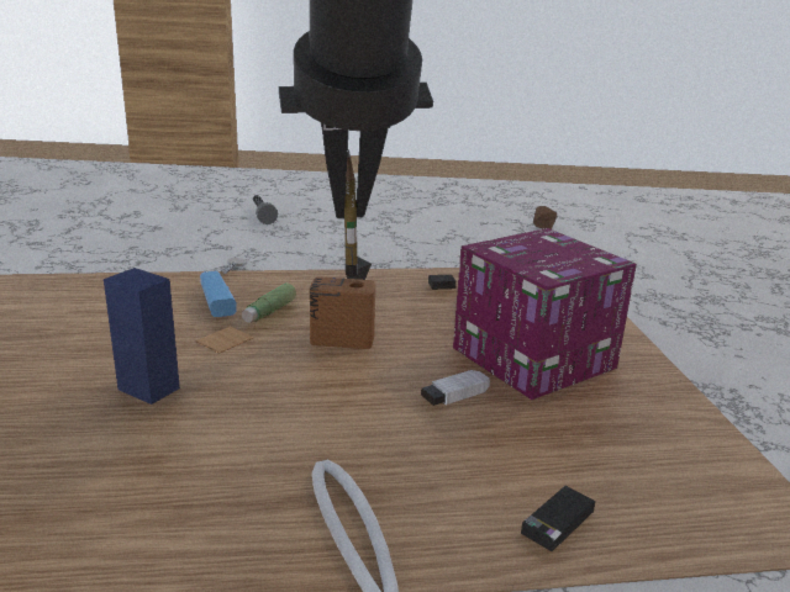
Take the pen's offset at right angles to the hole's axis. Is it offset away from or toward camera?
Away
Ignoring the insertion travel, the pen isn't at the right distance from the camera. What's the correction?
Bring it closer to the camera.
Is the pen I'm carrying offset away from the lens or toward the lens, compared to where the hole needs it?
It's offset away from the lens.
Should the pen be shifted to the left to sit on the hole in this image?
No
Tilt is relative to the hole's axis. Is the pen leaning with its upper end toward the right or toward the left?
Its upper end is leaning toward the left.
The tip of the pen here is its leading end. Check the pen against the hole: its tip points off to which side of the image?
Right
